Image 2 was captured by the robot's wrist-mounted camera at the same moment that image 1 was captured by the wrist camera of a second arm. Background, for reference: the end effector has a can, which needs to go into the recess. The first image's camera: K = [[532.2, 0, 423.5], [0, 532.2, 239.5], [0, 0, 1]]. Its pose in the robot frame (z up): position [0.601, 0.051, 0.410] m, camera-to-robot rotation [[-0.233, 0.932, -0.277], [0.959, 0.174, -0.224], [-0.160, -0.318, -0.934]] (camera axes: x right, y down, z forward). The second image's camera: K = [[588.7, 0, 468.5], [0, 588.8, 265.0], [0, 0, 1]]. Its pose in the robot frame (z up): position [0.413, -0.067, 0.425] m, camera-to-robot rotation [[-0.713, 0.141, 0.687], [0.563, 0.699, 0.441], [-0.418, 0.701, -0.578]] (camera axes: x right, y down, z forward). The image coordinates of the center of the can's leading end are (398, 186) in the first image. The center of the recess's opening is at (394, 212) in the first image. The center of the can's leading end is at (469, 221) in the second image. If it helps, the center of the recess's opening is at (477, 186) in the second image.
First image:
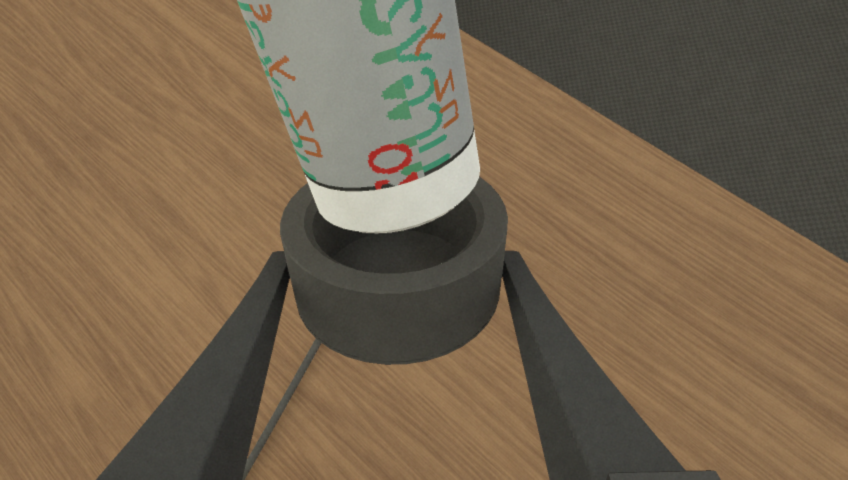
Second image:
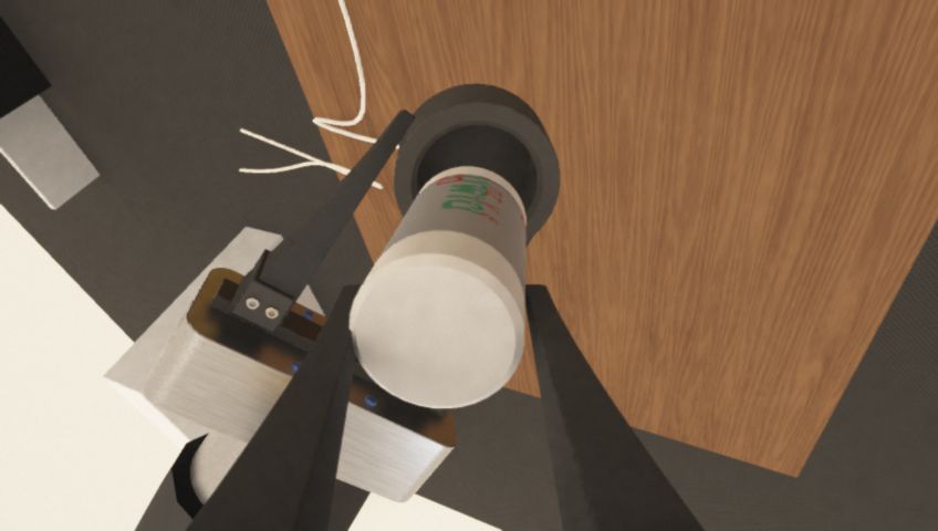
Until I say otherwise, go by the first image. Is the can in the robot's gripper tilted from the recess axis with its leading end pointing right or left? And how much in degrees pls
right, 11°

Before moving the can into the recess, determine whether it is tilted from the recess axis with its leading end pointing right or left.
right

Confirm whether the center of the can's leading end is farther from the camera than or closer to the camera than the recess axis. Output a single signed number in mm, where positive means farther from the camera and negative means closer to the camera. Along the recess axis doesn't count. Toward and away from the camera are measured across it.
-8.1

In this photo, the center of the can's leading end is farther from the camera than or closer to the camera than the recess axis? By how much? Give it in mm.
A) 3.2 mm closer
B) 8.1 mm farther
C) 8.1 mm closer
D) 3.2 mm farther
C

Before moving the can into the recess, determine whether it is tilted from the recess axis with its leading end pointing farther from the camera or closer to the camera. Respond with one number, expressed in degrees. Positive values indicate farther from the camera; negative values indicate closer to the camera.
-2

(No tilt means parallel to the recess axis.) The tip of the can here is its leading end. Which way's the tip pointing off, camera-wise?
Toward the camera.

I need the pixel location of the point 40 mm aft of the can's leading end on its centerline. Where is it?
(354, 19)

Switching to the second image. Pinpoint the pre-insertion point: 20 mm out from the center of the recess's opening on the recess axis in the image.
(480, 209)

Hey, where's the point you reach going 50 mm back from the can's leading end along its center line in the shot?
(452, 279)

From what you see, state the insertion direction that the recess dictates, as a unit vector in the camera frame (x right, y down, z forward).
[-0.04, -0.51, 0.86]

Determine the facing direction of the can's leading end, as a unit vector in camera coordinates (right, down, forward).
[0.09, -0.39, 0.92]

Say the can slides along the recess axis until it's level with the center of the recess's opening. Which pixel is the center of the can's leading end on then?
(467, 204)

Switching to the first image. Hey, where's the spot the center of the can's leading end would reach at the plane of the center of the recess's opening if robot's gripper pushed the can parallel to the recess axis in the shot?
(400, 230)

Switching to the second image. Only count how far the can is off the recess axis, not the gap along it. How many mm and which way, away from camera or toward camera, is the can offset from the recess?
7.1 mm away from the camera.

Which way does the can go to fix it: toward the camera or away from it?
Toward the camera, 7.1 mm.
